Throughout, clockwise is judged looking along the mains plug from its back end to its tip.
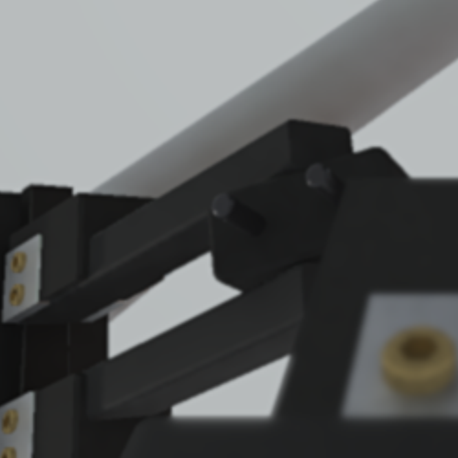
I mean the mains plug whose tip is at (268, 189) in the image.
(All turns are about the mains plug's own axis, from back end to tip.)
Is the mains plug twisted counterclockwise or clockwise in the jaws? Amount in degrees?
2° clockwise
